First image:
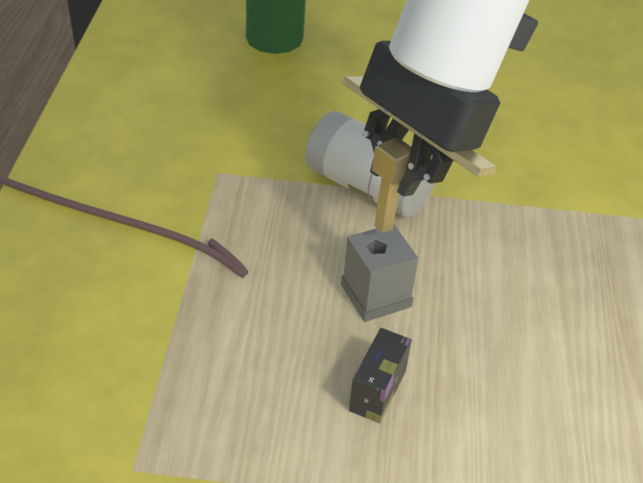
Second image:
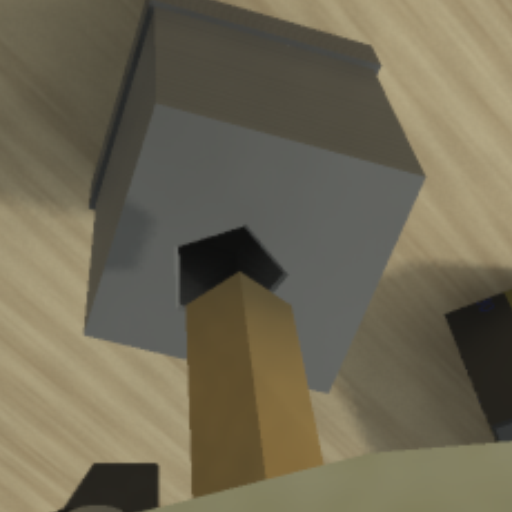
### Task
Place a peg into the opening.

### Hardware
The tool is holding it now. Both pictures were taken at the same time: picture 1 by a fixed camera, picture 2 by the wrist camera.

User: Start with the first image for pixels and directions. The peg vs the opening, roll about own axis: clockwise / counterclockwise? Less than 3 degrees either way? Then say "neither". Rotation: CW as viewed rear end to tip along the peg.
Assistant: Counterclockwise
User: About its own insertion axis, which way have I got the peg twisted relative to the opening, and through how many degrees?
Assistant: Counterclockwise, through 17 degrees.
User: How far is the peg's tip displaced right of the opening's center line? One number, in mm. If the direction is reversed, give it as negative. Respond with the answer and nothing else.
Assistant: +3
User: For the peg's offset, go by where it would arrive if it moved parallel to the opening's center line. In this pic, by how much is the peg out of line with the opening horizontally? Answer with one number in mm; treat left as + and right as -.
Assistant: -3 mm
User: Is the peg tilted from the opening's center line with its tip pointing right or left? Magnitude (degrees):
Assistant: Left, 1 degree
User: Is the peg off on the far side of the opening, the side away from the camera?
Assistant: Yes
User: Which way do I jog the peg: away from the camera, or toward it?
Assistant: toward
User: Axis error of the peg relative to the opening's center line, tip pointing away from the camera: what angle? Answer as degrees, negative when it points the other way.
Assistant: -2
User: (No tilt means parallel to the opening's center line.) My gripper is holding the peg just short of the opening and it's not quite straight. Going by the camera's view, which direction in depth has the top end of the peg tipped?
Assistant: Away from the camera
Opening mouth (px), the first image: (376, 246)
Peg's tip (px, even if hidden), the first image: (383, 226)
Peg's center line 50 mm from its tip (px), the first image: (392, 174)
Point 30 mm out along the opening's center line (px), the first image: (380, 217)
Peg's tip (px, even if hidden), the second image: (237, 316)
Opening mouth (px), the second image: (225, 276)
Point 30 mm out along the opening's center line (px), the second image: (239, 395)
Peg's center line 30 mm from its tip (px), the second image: (253, 451)
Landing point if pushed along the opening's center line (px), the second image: (229, 250)
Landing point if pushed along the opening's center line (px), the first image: (381, 244)
